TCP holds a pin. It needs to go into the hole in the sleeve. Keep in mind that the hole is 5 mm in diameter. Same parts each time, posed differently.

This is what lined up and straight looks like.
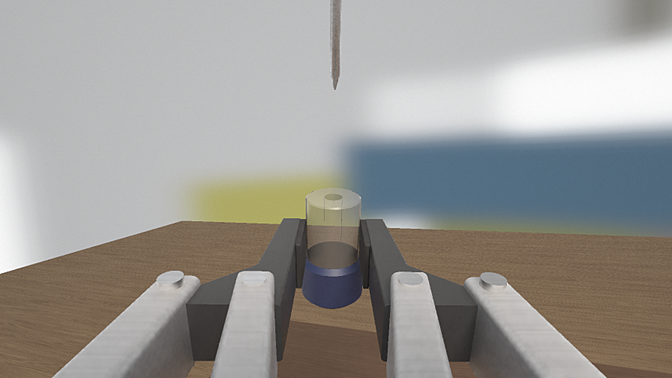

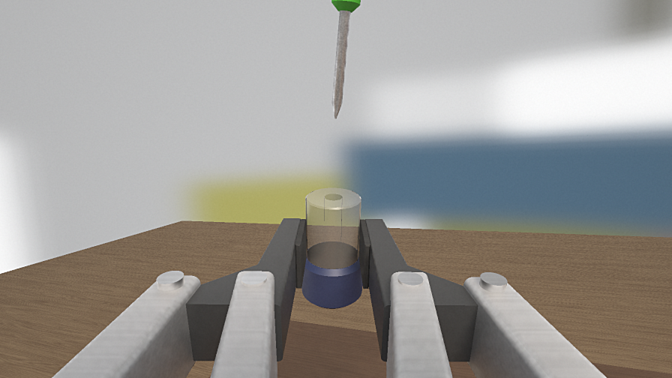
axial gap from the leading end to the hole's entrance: 22 mm

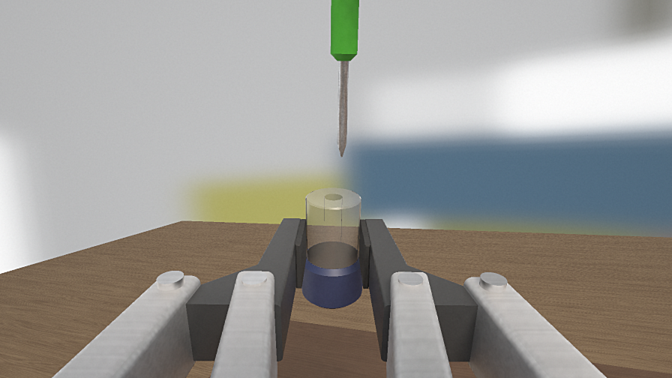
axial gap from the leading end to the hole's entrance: 11 mm

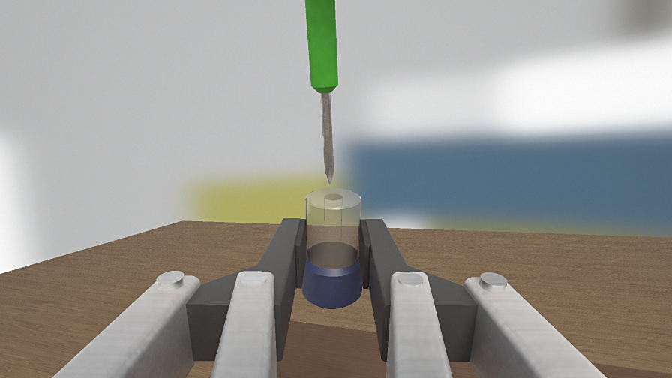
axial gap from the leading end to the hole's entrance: 4 mm

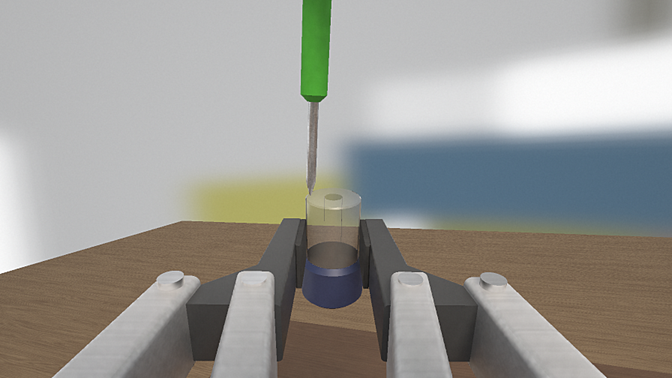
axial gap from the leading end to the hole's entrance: 1 mm

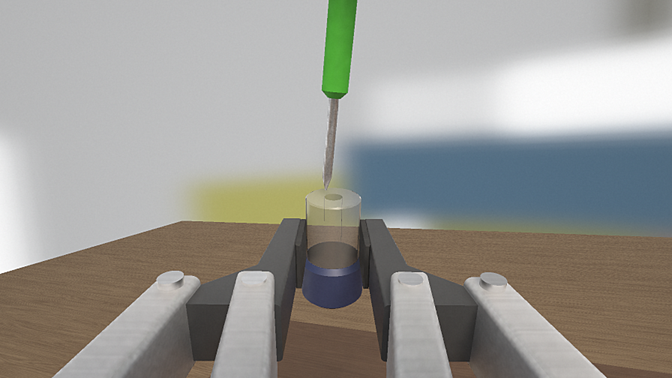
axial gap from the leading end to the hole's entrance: 2 mm

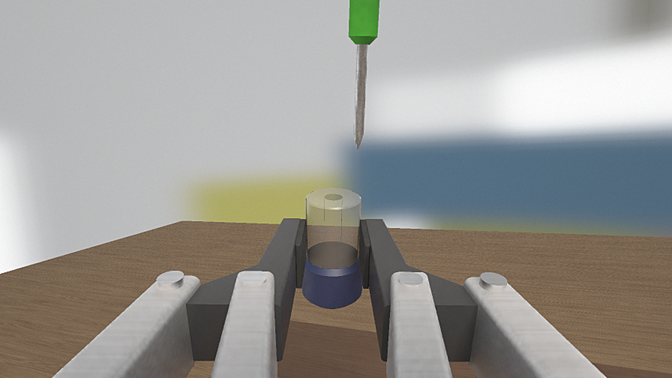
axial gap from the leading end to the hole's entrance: 15 mm
